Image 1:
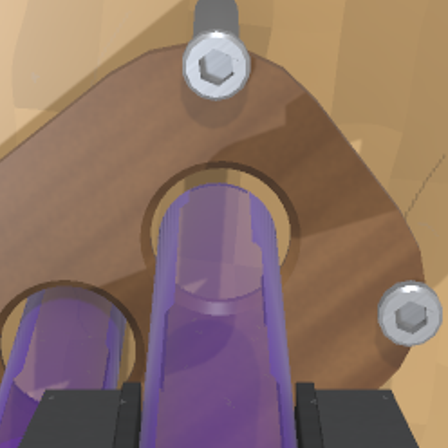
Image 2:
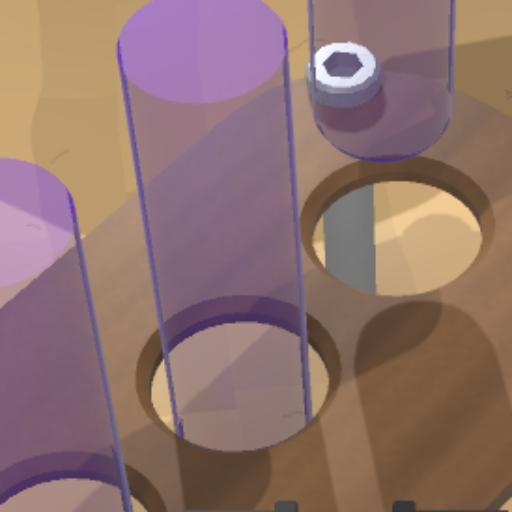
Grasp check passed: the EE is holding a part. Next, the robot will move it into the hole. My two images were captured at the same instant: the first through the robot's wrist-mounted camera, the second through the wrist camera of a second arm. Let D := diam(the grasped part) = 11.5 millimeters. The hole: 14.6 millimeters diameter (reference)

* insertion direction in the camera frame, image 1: [0.00, -0.40, 0.92]
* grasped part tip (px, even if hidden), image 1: (217, 236)
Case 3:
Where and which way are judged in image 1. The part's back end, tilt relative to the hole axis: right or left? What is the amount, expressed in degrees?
0°
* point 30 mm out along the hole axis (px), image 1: (221, 343)
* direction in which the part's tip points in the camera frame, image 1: [0.00, -0.43, 0.90]
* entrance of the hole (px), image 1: (220, 239)
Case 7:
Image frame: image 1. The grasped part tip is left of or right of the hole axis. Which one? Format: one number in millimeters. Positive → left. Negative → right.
0
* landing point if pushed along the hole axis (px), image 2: (384, 197)
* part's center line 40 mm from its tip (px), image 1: (218, 408)
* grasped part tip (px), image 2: (382, 116)
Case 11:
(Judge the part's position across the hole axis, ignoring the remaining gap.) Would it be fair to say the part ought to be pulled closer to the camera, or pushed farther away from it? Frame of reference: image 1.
pushed
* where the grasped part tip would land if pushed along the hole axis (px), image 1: (217, 209)
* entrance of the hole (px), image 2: (397, 223)
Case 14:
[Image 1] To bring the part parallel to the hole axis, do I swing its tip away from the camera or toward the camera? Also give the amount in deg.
away, 2°
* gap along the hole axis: 9 mm
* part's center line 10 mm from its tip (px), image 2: (382, 23)
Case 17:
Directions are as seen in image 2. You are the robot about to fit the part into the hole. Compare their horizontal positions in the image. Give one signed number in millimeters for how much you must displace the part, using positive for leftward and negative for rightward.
-1 mm
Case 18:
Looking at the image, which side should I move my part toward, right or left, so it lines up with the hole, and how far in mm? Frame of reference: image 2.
Right, 1 mm
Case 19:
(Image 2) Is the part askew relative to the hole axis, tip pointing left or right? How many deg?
0°
